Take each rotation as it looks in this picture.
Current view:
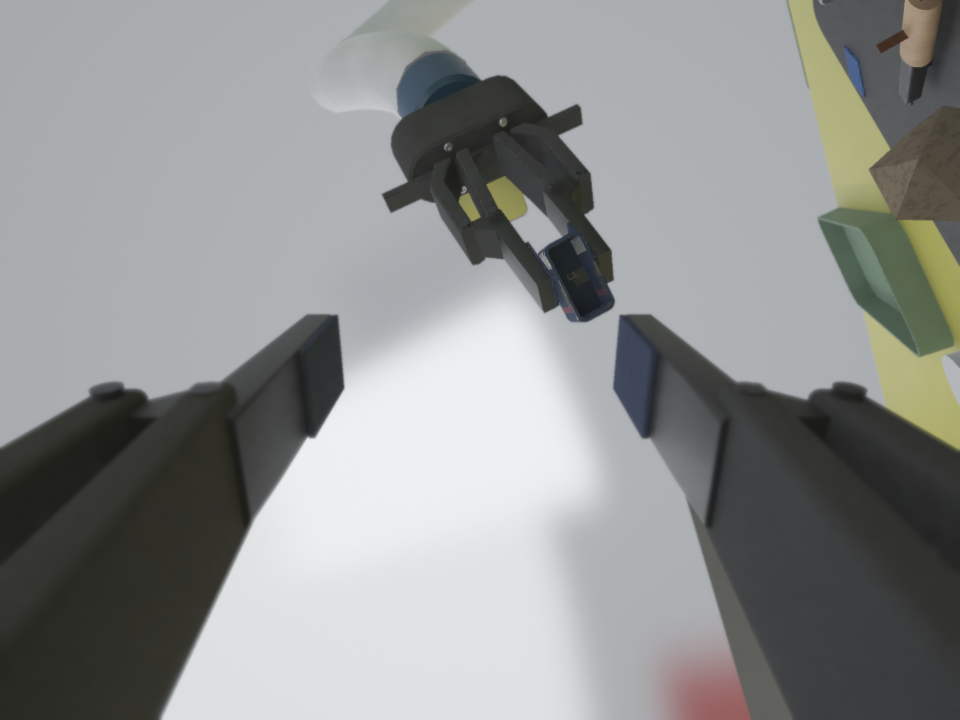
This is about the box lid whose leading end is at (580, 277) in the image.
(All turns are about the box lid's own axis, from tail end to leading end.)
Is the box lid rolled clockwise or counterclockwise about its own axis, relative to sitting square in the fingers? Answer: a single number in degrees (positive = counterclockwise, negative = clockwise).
3
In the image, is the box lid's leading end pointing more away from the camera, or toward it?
Toward
